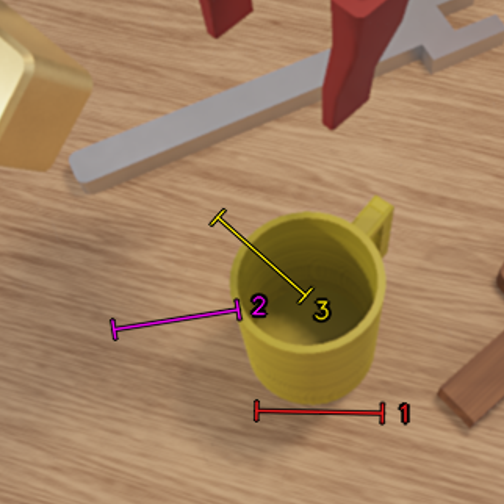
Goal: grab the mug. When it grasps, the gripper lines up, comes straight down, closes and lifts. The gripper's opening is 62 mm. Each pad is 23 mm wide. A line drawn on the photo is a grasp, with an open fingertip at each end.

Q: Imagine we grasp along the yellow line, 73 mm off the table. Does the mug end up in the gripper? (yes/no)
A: yes
